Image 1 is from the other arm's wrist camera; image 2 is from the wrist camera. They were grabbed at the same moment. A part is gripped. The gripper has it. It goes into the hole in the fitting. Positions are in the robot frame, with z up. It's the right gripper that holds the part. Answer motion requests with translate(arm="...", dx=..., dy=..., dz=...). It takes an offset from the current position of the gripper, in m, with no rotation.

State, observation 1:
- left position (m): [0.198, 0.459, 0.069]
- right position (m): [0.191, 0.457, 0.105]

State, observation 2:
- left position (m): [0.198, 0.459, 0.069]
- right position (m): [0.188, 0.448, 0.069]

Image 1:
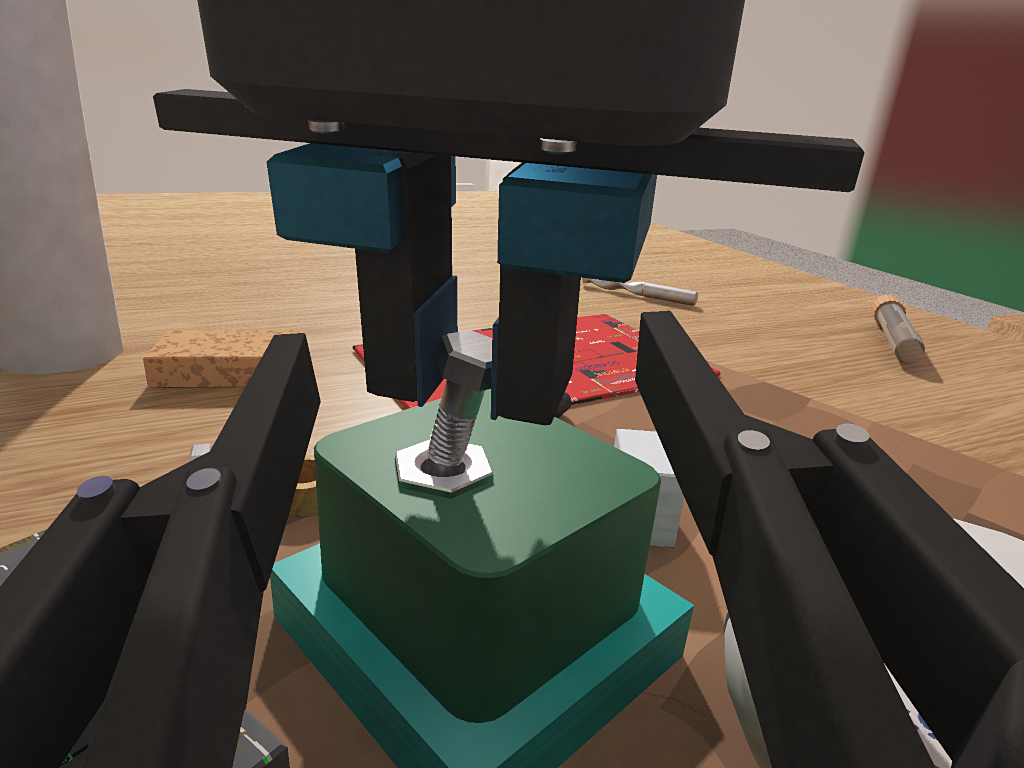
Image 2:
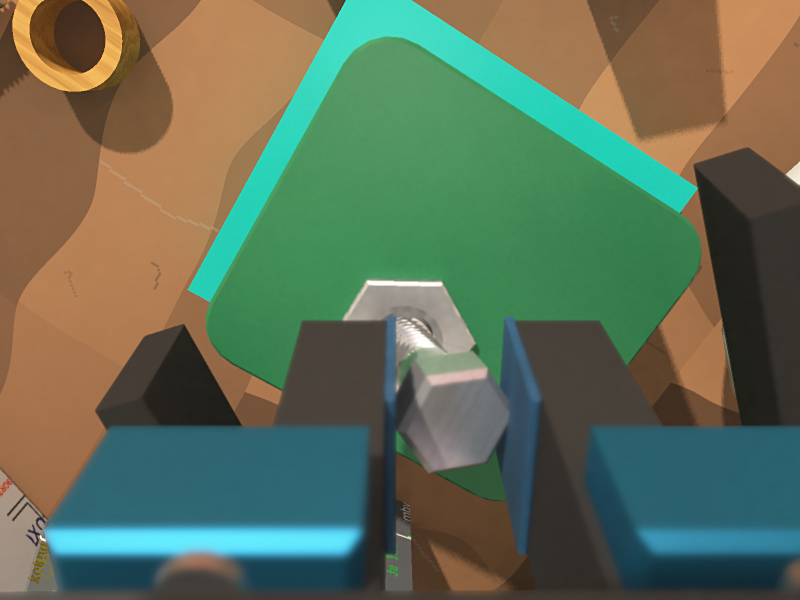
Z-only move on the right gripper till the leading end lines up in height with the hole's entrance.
translate(arm="right", dx=0.000, dy=0.000, dz=-0.001)
